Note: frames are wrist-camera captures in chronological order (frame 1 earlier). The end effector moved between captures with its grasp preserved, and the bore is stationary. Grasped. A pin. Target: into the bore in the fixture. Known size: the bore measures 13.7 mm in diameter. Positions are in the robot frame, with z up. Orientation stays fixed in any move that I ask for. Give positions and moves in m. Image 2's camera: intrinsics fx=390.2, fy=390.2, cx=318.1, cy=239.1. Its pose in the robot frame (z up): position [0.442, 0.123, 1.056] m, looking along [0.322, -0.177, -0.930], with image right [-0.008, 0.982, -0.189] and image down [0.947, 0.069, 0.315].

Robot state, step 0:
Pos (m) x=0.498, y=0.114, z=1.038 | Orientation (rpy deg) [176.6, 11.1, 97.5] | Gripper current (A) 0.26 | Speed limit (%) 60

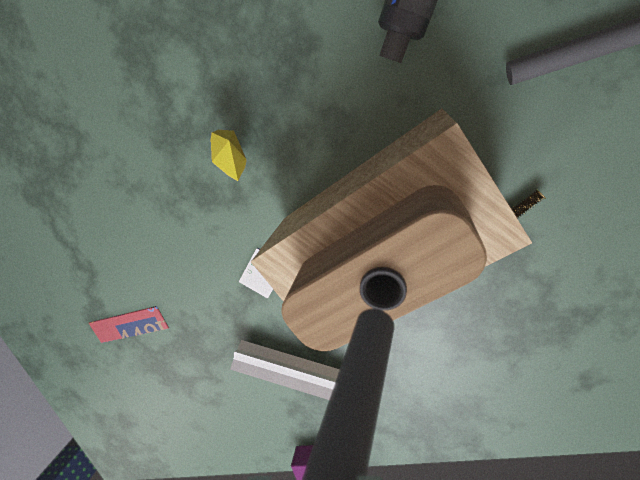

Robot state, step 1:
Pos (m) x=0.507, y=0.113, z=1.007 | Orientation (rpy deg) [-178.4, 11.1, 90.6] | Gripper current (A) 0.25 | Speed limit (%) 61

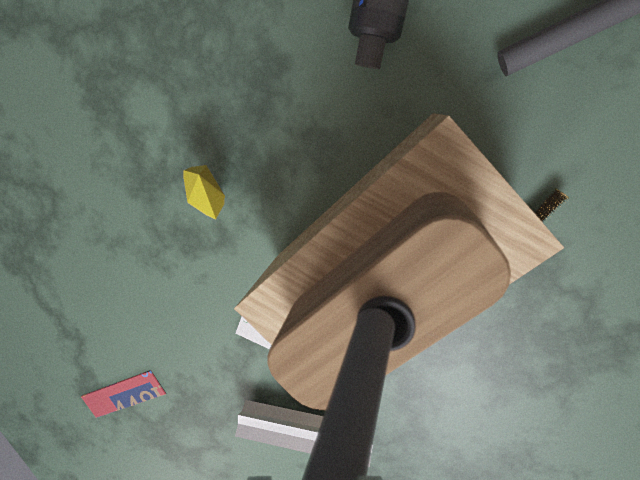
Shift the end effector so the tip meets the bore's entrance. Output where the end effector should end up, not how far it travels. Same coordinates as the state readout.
x=0.509, y=0.116, z=1.005
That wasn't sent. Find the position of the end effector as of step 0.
x=0.498, y=0.114, z=1.038
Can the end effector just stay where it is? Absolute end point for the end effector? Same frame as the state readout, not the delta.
x=0.507, y=0.113, z=1.007
